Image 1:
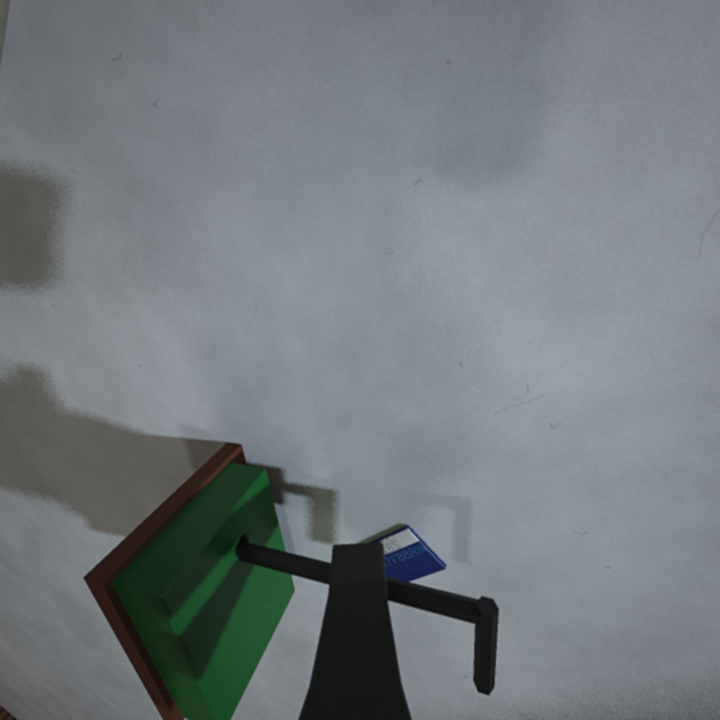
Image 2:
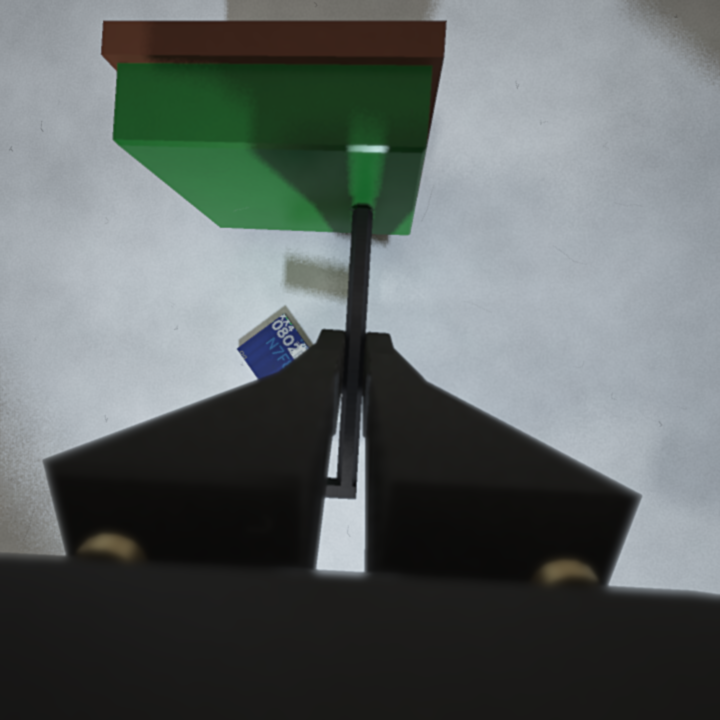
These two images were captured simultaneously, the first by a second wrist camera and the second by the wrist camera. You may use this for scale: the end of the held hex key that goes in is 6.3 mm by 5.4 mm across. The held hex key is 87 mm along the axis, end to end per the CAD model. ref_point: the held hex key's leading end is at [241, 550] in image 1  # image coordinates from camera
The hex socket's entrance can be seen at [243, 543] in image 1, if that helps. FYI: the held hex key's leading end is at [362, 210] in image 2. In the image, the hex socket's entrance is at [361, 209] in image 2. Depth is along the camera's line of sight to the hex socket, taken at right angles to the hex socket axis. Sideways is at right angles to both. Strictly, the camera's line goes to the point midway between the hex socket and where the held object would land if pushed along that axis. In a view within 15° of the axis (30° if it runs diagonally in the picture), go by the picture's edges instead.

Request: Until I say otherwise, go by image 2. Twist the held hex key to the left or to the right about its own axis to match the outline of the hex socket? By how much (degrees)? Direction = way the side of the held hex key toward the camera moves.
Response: 5.0 deg left

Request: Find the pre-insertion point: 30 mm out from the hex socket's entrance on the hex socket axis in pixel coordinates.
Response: [355, 306]

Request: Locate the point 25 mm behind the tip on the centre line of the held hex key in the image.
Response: [357, 293]

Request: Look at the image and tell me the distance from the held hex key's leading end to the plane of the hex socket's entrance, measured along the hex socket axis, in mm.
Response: 1.7

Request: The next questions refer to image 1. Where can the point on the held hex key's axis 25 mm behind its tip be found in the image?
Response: [303, 566]

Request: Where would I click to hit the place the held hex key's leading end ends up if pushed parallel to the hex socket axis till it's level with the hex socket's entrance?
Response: [237, 549]

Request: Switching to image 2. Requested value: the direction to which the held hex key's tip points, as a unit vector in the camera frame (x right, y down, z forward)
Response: [0.06, -1.00, 0.01]

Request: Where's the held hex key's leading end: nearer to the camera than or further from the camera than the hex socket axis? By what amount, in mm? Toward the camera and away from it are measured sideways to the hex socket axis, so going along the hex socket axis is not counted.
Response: 3.3 mm nearer

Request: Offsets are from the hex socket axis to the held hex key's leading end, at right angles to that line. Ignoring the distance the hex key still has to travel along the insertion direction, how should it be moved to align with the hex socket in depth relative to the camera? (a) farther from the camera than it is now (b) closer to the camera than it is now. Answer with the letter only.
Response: a

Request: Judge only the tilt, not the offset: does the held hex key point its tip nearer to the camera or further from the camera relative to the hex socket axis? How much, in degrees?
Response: 0.7 deg further

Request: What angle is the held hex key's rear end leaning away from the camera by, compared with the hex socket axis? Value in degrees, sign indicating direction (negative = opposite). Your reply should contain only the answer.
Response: -0.7

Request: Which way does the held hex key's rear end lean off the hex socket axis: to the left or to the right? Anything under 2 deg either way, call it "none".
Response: none

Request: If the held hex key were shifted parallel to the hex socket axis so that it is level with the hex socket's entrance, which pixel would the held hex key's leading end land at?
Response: [363, 205]

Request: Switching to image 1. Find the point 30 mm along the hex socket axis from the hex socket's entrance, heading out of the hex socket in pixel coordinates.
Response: [316, 561]

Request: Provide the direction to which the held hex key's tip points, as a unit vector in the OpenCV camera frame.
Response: [-0.94, -0.04, 0.34]
